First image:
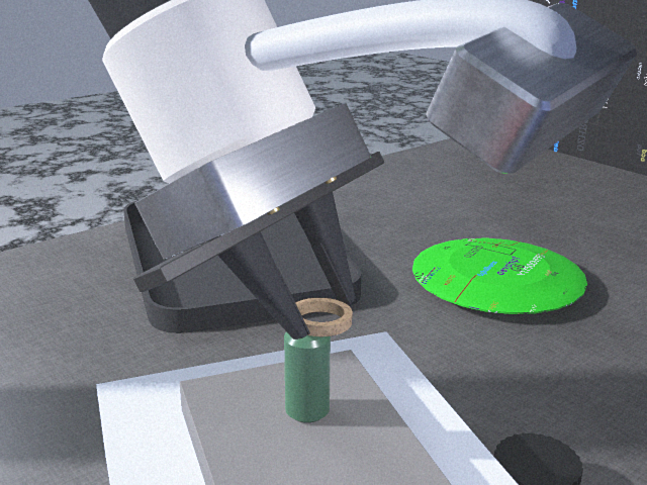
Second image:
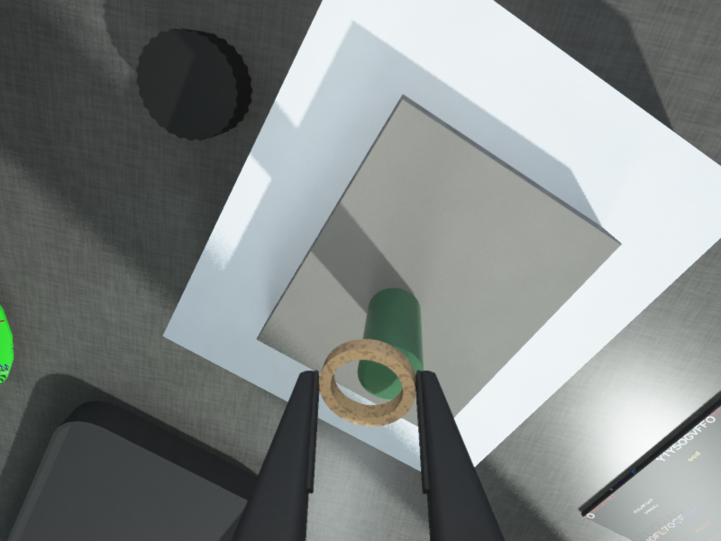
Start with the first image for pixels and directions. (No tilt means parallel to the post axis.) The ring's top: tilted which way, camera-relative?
Away from the camera.

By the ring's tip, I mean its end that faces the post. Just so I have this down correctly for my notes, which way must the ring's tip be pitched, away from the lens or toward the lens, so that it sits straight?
Away

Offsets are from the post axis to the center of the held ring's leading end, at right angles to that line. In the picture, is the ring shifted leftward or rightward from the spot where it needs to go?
It's shifted rightward.

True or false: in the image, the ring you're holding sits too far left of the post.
False

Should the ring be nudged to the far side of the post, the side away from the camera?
No

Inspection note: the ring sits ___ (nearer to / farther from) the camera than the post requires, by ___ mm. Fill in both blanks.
Farther from, 3 mm
